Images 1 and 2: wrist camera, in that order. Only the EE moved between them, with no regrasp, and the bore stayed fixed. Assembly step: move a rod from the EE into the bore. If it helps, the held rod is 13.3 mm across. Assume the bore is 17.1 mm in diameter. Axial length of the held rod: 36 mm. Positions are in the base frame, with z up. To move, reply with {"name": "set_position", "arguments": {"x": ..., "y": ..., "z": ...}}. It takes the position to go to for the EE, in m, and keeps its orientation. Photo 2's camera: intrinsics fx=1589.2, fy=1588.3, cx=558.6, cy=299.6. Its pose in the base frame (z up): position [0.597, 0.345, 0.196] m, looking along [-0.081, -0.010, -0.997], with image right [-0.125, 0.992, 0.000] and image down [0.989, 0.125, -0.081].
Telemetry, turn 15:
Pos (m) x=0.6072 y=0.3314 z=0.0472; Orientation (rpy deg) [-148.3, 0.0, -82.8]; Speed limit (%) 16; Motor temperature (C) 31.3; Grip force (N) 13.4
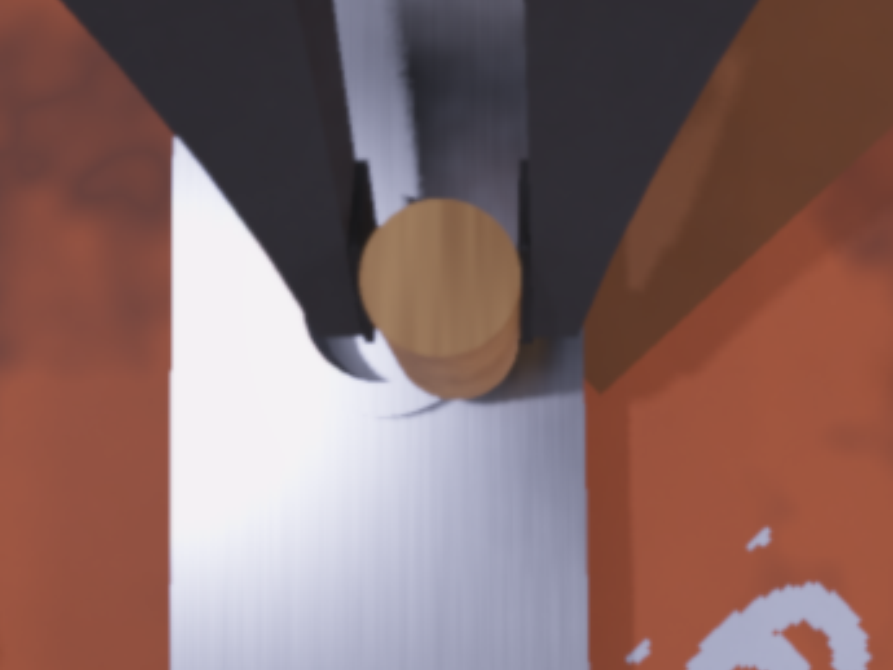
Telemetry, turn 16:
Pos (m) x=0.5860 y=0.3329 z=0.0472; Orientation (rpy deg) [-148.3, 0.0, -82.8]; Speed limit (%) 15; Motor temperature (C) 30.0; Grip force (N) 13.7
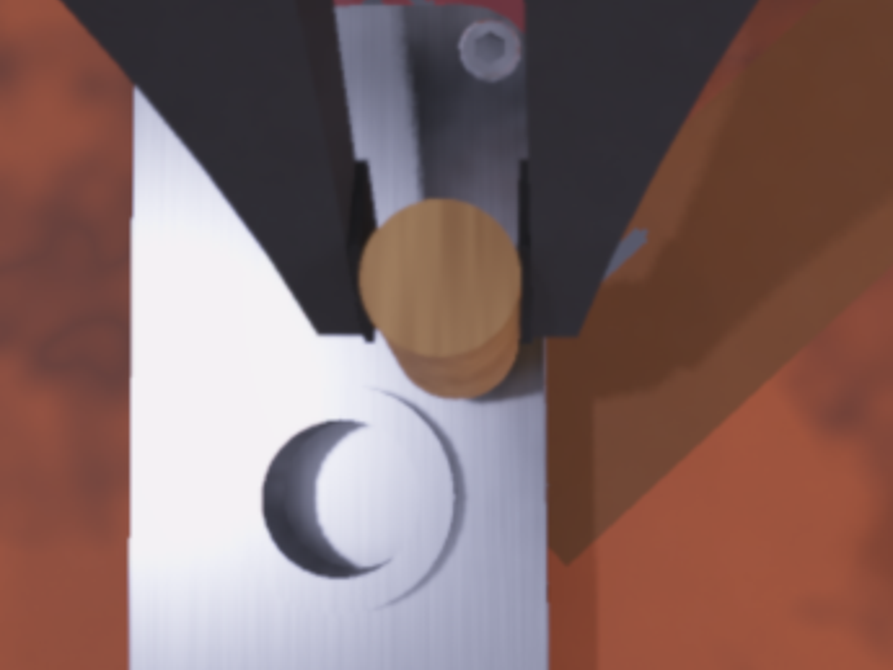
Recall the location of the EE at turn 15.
x=0.6072 y=0.3314 z=0.0472

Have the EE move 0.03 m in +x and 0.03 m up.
{"name": "set_position", "arguments": {"x": 0.6160, "y": 0.3329, "z": 0.0772}}
